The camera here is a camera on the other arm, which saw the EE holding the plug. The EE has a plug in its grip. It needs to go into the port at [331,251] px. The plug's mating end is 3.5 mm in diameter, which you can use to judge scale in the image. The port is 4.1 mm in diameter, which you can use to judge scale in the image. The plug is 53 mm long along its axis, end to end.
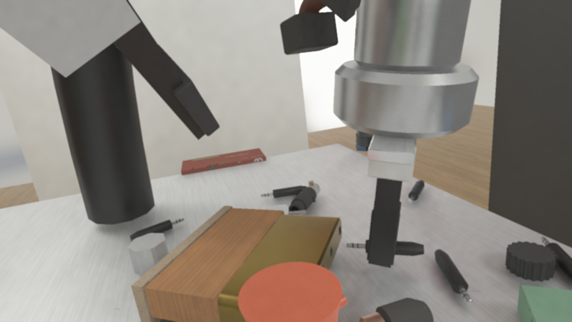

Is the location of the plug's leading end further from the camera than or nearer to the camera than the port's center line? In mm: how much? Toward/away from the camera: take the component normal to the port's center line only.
Hard to tell from this view: probably between 10 mm further and 23 mm further. A closer look or another angle would help.
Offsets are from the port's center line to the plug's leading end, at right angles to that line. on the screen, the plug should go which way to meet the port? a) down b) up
a
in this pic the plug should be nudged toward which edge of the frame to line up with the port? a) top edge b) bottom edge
b
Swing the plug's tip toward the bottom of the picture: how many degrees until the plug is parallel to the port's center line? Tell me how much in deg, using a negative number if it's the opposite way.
-1
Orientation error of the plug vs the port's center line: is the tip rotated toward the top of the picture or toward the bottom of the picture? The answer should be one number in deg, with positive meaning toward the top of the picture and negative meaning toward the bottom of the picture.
-1
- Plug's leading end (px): (346, 245)
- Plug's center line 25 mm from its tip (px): (382, 247)
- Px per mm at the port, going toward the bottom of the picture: 1.5
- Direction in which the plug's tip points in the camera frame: [-0.93, 0.03, 0.36]
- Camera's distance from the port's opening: 25.4 cm
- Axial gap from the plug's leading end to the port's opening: 8 mm
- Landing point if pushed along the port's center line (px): (336, 244)
